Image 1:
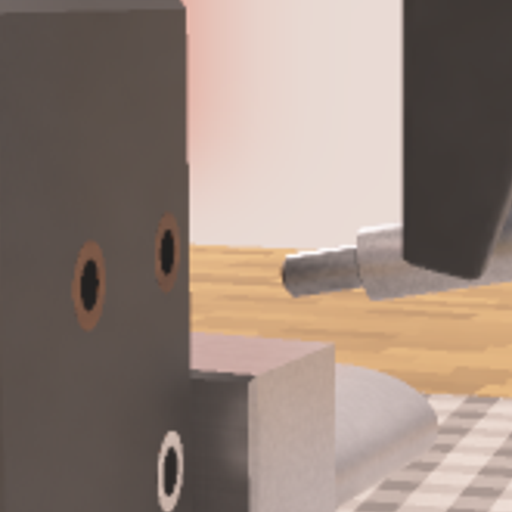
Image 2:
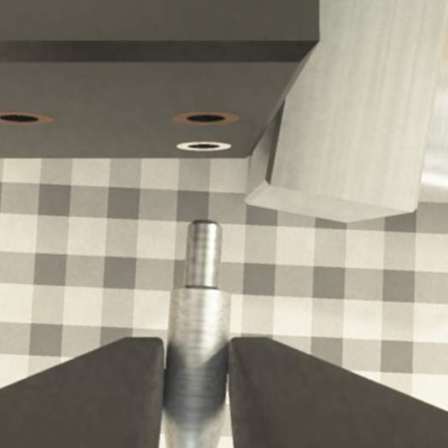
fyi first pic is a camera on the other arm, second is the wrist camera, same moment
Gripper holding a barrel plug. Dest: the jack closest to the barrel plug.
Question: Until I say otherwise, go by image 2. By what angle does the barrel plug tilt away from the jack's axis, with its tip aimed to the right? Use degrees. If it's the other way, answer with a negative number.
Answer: 3.5

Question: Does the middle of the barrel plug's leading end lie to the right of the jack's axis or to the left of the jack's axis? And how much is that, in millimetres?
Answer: left, 0.1 mm

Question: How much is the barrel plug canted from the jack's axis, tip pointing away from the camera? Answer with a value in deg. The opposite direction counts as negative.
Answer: 10.7

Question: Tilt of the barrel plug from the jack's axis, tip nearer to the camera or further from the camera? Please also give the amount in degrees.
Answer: further, 10.7°

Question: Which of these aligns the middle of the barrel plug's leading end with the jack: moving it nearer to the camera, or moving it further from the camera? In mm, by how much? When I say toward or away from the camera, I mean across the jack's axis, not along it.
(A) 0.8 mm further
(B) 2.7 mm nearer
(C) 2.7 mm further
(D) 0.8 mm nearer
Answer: B

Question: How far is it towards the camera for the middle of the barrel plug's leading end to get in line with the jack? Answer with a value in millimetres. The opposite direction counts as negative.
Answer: 2.7
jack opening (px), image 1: (167, 252)
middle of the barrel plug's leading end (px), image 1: (286, 277)
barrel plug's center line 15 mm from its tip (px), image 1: (399, 259)
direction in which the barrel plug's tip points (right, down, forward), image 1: [-0.92, 0.17, 0.36]
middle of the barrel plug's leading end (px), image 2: (205, 222)
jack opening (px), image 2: (205, 118)
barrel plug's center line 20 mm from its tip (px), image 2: (197, 353)
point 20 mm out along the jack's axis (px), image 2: (206, 248)
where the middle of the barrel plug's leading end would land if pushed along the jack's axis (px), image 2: (205, 121)
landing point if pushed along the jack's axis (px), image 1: (167, 273)
